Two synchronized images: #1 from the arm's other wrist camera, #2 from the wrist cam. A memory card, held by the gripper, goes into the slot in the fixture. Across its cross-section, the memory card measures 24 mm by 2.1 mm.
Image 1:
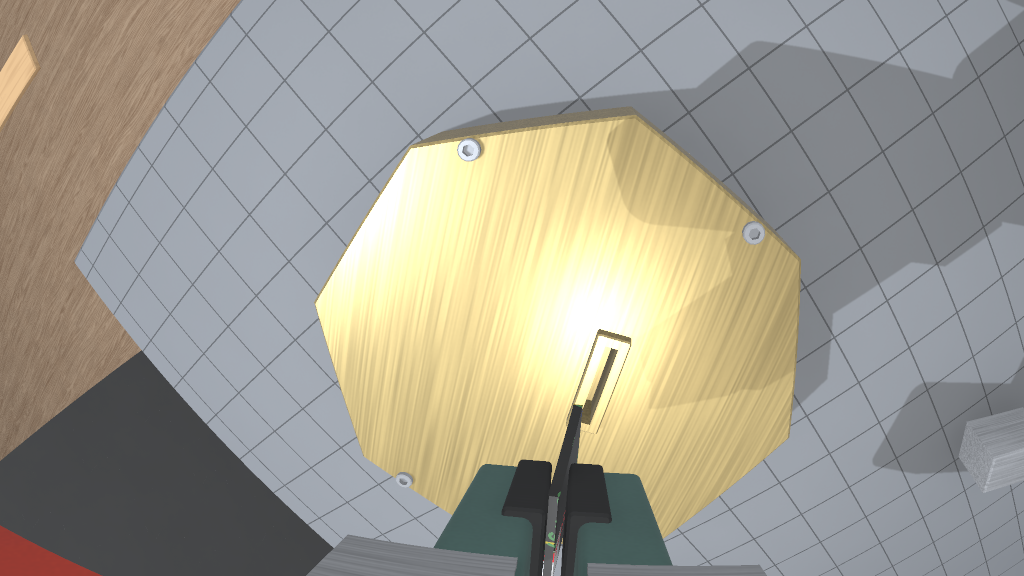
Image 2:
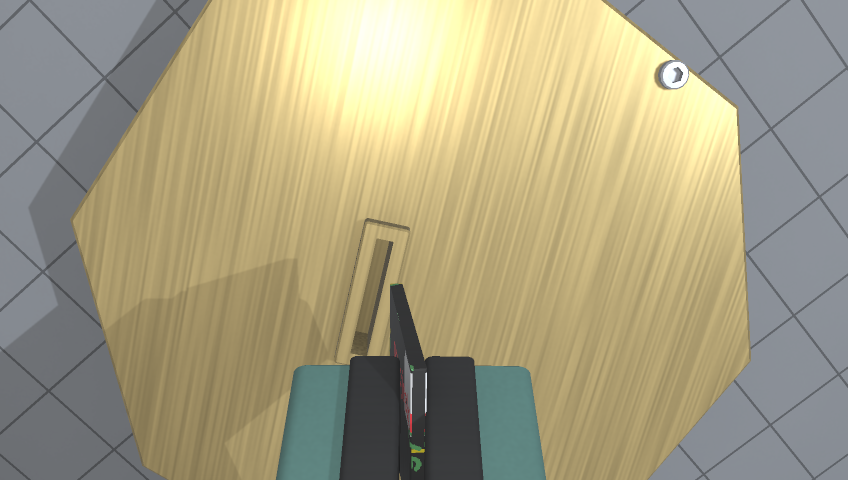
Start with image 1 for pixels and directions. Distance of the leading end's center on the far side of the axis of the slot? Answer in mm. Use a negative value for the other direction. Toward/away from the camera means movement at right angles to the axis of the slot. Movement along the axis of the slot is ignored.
0.3
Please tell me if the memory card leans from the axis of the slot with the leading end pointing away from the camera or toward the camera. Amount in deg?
away, 2°
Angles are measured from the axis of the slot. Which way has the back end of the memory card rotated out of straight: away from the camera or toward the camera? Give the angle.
Toward the camera, 2°
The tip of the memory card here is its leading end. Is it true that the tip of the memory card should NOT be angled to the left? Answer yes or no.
no
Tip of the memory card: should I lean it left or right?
Left.
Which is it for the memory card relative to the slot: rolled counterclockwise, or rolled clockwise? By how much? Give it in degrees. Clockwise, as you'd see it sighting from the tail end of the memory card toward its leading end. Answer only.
counterclockwise, 13°
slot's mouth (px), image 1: [597, 387]
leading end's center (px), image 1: [574, 447]
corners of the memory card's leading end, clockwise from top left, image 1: [573, 403], [582, 404], [574, 486], [566, 485]
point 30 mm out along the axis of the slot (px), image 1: [592, 455]
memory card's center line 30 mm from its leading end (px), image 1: [551, 535]
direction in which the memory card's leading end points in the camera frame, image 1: [0.23, -0.34, 0.91]
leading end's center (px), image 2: [395, 349]
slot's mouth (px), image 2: [371, 298]
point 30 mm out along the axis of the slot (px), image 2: [369, 358]
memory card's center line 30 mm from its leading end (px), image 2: [416, 444]
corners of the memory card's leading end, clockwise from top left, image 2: [389, 283], [402, 282], [401, 411], [389, 412]
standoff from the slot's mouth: 27.0 mm
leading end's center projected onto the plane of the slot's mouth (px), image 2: [393, 296]
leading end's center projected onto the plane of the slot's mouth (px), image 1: [581, 387]
